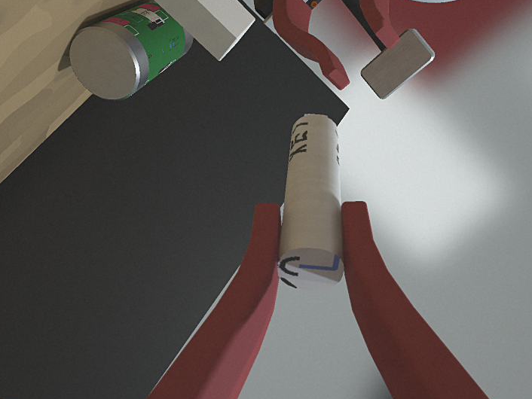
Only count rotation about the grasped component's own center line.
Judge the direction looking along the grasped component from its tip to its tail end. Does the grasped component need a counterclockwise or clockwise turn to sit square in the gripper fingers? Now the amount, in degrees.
Clockwise, 5.7°
